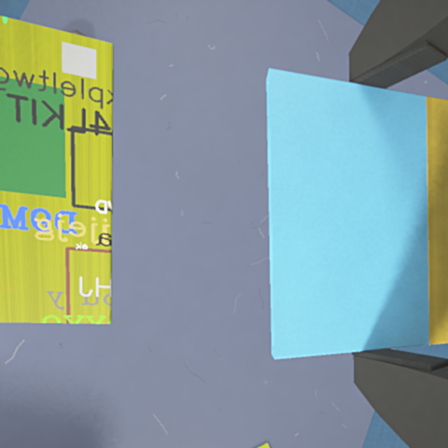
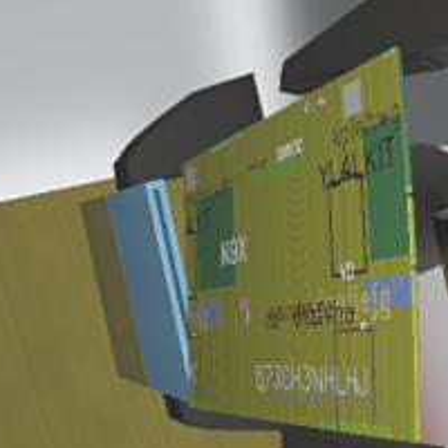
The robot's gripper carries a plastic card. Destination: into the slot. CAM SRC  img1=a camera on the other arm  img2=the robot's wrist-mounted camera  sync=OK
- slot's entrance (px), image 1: [270, 216]
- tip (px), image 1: [112, 193]
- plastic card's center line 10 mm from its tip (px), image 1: [49, 185]
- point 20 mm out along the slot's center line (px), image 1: [160, 211]
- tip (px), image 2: [188, 284]
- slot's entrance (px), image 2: [178, 292]
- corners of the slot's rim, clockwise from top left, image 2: [154, 192], [158, 191], [202, 390], [197, 392]
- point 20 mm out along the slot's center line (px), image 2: [209, 294]
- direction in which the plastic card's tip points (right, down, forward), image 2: [-0.27, 0.08, 0.96]
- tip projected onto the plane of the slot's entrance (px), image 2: [145, 283]
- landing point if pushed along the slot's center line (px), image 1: [265, 201]
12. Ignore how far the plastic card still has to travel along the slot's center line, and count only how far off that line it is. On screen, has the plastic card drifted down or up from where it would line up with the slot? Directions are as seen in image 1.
Up
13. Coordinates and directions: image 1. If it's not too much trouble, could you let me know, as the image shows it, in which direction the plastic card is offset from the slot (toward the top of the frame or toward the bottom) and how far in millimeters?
Toward the top of the frame, 3 mm
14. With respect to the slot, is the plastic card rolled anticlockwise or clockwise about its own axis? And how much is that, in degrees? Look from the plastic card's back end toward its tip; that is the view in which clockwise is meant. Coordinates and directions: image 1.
clockwise, 13.2°
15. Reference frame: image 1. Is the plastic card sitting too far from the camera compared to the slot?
Yes
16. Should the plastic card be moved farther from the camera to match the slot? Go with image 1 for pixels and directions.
No
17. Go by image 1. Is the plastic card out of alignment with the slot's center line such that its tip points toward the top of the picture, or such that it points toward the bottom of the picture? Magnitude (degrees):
down, 4.6°
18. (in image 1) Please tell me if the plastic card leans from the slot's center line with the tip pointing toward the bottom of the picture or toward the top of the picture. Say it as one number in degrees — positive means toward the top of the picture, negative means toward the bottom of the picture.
-4.6
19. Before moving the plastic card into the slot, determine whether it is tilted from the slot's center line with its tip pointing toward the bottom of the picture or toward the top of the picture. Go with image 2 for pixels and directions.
down
